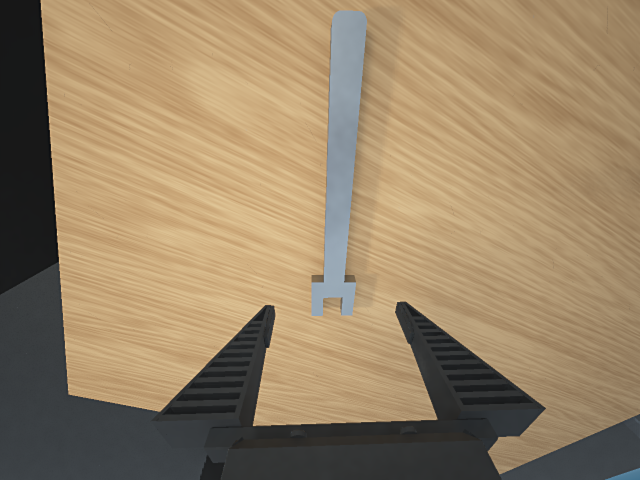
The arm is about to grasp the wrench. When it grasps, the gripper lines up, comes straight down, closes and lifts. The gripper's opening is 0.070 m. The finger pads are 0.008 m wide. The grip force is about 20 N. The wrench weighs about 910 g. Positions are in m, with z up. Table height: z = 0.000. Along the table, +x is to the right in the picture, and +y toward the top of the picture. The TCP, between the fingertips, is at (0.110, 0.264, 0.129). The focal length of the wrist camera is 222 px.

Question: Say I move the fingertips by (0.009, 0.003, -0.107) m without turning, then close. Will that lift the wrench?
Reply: No

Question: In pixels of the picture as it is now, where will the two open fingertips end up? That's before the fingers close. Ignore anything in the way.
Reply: (300, 226) and (370, 224)

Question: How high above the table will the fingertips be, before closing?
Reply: 0.022 m
